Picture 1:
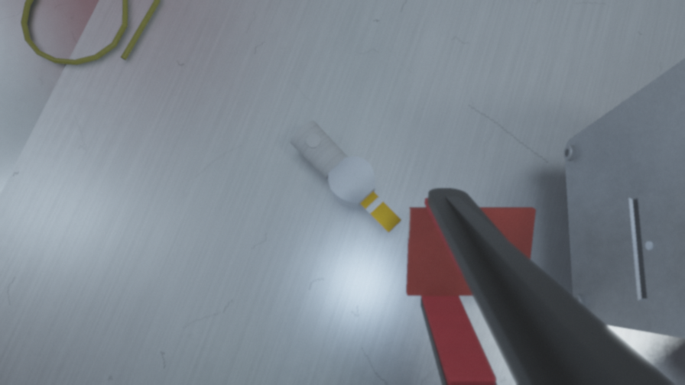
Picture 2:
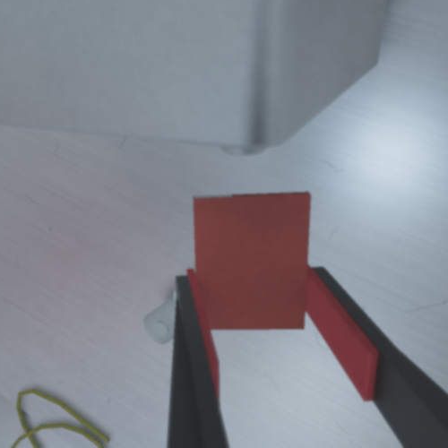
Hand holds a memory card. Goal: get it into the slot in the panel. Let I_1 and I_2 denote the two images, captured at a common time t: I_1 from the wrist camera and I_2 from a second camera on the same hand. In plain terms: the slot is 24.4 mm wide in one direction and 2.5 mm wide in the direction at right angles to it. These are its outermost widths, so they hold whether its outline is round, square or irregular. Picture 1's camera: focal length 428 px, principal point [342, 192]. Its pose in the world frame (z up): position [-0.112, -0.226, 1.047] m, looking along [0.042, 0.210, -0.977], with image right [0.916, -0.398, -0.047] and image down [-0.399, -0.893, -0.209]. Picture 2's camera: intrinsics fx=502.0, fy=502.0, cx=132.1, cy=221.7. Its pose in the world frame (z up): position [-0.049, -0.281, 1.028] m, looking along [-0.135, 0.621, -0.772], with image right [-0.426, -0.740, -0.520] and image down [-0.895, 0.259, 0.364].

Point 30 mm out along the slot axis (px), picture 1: [512, 241]
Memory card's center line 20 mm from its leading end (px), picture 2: [250, 281]

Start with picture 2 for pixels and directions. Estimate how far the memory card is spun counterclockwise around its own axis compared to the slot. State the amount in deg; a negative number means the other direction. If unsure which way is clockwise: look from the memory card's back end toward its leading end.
-25
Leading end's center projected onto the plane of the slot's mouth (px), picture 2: [255, 80]

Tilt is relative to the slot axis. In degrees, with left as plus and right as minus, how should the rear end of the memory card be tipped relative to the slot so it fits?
+2°
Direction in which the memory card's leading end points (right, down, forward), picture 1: [1.00, 0.00, 0.00]
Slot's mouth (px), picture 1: [637, 247]
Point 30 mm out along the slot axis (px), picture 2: [229, 235]

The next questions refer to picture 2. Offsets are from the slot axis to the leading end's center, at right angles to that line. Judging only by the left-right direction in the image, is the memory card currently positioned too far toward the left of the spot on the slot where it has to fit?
No

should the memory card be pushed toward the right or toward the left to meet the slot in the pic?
toward the left
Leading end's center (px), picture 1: [529, 252]
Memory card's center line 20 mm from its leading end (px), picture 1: [453, 252]

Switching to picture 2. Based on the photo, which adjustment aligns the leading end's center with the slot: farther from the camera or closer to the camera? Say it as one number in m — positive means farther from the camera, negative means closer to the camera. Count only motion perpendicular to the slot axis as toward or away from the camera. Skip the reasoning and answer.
-0.006
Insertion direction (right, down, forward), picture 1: [1.00, 0.04, -0.06]
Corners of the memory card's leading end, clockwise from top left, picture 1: [532, 206], [536, 209], [527, 295], [523, 292]
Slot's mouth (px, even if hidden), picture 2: [233, 85]

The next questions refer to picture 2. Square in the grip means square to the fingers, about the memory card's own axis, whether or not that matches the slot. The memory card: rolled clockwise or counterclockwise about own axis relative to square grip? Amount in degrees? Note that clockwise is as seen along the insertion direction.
6 deg counterclockwise
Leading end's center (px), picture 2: [250, 194]
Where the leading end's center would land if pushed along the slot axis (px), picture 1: [621, 256]

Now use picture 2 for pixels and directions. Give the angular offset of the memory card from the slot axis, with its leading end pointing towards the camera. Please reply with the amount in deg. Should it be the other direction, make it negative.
-4

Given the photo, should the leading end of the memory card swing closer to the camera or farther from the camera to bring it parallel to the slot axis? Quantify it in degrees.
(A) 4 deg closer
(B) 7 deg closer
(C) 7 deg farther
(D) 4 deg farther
A

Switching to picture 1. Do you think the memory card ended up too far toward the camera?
No

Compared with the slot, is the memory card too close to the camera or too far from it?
Too far

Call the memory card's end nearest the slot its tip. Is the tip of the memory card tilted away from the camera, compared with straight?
Yes

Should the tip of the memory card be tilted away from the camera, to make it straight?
No
